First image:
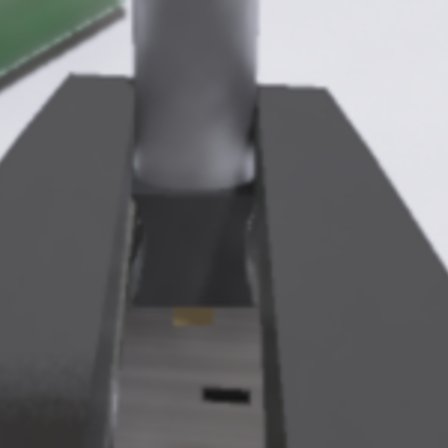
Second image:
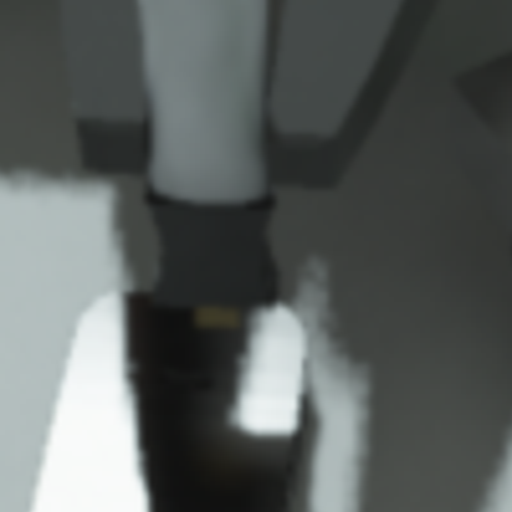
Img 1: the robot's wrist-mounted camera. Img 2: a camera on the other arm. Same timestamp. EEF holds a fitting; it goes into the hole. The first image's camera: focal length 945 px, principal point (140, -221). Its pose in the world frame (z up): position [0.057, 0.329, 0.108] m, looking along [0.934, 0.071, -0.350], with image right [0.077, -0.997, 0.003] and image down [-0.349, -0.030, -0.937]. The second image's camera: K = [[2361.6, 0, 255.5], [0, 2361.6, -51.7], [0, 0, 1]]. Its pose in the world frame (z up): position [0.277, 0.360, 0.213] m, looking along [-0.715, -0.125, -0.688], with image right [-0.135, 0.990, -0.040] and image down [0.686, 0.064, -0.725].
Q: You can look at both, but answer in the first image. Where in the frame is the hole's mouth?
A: (226, 395)

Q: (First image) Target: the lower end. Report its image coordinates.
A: (193, 322)

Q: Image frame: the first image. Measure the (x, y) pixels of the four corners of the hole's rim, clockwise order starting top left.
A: (203, 388), (248, 391), (248, 403), (203, 399)

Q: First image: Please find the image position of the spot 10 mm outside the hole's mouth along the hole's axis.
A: (229, 328)

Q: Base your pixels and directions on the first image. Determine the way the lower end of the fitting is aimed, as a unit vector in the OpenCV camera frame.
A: [0.02, 0.92, 0.38]

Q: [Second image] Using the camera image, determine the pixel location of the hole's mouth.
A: (187, 380)

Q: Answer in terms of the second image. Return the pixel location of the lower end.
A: (217, 323)

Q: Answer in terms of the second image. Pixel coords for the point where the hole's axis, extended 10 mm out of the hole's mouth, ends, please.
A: (181, 322)

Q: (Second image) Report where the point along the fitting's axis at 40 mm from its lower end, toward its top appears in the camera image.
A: (204, 41)

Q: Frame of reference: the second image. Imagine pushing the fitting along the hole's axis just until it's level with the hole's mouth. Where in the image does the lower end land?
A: (222, 384)

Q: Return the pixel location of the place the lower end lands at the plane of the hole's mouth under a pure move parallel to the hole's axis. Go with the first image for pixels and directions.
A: (191, 392)

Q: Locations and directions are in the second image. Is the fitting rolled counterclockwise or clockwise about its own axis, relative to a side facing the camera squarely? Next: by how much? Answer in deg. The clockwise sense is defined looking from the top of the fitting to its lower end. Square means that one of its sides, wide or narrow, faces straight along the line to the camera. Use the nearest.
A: Hard to tell from this view: probably between 36° clockwise and 0°. A closer look or another angle would help.

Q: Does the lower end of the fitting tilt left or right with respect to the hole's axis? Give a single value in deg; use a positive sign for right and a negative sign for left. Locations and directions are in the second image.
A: -1

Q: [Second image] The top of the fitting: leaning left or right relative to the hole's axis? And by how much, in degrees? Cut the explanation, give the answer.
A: Right, 1°

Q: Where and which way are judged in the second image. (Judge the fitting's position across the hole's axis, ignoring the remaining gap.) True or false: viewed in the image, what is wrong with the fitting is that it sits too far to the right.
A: True

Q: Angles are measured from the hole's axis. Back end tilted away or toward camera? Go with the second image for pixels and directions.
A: away

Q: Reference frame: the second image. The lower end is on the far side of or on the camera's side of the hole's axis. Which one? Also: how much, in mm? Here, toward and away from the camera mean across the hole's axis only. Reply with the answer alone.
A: Camera's side, 0.9 mm

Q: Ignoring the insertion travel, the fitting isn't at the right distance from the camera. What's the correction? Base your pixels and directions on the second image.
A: Move it farther from the camera.

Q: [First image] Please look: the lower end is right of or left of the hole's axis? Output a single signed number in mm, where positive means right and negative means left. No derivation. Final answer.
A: -3.8

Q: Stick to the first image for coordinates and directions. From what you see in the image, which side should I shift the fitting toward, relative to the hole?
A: The right
